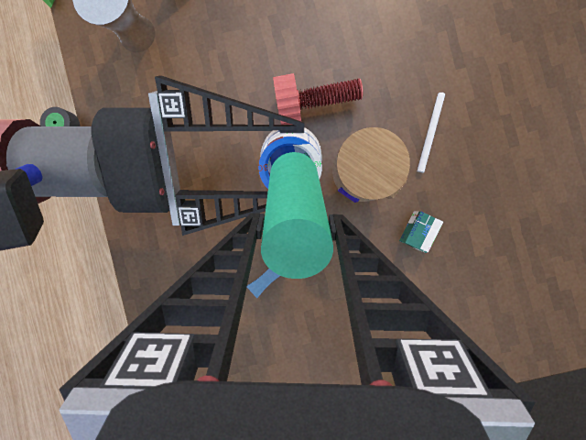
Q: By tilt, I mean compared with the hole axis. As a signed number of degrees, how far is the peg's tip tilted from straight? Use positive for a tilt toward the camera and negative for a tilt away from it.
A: +2°

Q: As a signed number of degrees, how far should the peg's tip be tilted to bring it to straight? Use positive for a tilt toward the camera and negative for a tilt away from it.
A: -2°

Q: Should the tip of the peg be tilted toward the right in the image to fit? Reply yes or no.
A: yes

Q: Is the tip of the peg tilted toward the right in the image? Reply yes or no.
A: no

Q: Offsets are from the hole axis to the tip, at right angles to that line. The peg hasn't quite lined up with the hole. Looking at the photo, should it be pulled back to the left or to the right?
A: It should be pulled back to the left.
